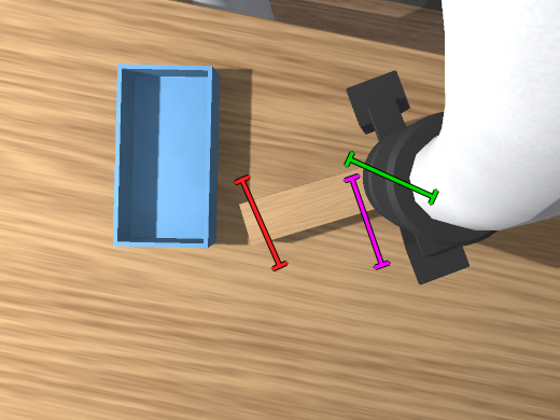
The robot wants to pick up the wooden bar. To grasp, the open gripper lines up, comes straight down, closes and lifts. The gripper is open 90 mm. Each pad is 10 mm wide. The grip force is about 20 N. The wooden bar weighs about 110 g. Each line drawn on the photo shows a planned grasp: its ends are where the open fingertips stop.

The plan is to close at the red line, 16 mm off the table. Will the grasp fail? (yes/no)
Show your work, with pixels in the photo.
Open fingertips: (242, 179) and (279, 265)
Way in: clear.
The fingers overlap it by 14 mm from their tips.
Width at the pads: 40 mm
Once gripped, the pads press on it about 5° from head-on.
Weight: about 110 g
Center of mass: (323, 200), 64 mm horizontally from the middle of where it's gripped
The pads can hold that.
Answer: no
